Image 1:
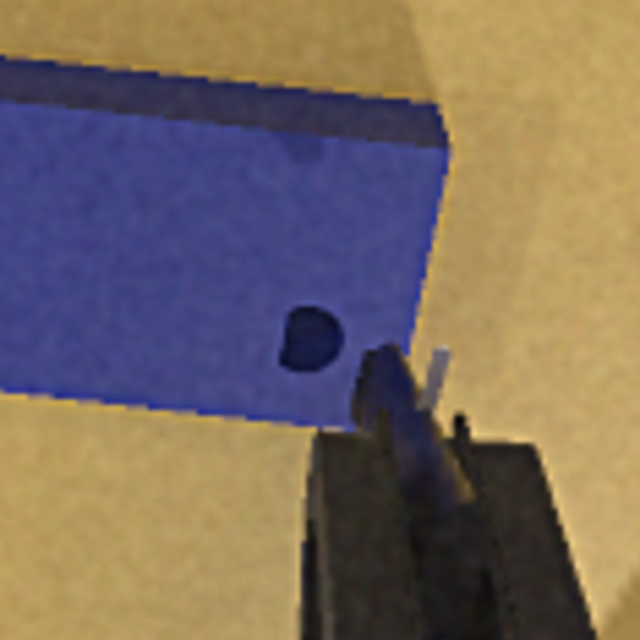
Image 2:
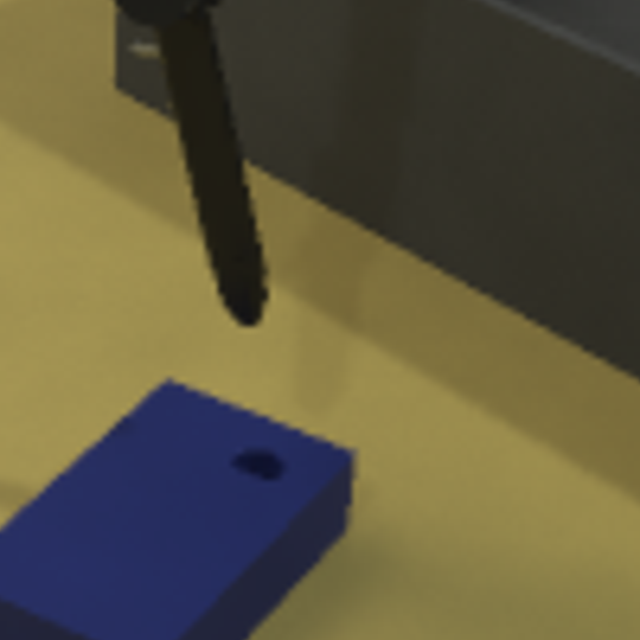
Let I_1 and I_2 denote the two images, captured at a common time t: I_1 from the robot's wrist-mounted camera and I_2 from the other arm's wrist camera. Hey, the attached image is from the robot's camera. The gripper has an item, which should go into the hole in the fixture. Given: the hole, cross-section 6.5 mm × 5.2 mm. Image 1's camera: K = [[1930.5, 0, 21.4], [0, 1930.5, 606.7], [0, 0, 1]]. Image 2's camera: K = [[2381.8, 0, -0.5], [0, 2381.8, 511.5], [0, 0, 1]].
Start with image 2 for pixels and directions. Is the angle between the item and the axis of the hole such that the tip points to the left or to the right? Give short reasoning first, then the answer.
Tip at [250, 324]
30 mm back along its center line: [197, 93]
If it were straight, that would be at [271, 99]
The difference has a component of 73.9 px to the left
At about 8.95 px/mm, that's 73.9 / 8.95 = 8.3 mm
Its back end leans asin(8.3 / 30) = 16° that way, so its tip points to the right
=> Right
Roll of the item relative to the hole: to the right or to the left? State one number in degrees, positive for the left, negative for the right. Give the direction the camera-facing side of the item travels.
+6
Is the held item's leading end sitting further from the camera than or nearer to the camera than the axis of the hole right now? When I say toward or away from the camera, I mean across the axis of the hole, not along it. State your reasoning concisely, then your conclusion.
Image 2: tip at [250, 324], hole at [258, 465]
Image 1: tip at [373, 377], hole at [306, 340]
Let g be the gap along the axis, d the offset away from image 2's camera, and s the offset to the right in image 2
s ≈ -2.6 mm
In image 2 it looks 16.6 mm out along the axis: 0.8 g + 0.6 d = 16.6
In image 1 it looks 5.1 mm across the axis (right is positive): 0.98 d + 0.22 s = 5.1
Solving: g = 16.4 mm, d = 5.8 mm
=> Further
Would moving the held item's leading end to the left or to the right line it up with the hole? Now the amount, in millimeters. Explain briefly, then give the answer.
Tip at [250, 324], hole at [258, 465]
Gap along the axis ≈ 16.4 mm
Pushed straight in, it lands at [240, 435]
Its miss has a component of 21.1 px to the left
Scale that way ≈ 8.21 px/mm
Offset = 21.1 / 8.21 = 2.6 mm
=> Right, 2.6 mm
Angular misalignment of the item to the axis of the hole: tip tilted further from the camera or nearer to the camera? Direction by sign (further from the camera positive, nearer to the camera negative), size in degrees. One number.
-5
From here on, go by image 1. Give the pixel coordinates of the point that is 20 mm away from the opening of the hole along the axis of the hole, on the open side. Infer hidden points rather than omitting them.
[315, 445]
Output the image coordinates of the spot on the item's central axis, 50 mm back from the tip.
[429, 523]
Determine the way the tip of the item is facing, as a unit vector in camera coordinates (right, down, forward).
[0.11, -0.28, 0.95]
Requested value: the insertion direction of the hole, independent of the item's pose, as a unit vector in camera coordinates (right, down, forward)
[0.09, -0.54, 0.84]
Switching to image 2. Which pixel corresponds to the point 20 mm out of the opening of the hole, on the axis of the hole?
[272, 328]
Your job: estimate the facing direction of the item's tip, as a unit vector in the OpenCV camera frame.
[0.25, 0.83, 0.50]
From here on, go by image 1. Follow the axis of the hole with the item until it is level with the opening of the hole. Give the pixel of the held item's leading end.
[361, 295]
